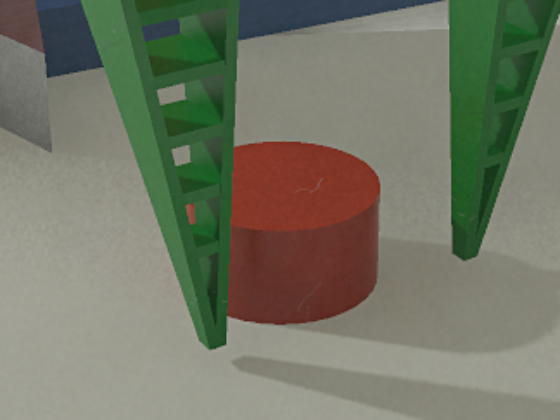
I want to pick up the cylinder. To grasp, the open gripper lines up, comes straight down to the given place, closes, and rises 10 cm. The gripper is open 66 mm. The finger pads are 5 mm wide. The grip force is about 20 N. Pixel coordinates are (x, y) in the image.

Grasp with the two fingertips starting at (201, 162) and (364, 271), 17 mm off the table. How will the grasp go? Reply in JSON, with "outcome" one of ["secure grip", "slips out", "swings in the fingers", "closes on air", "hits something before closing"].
{"outcome": "secure grip"}
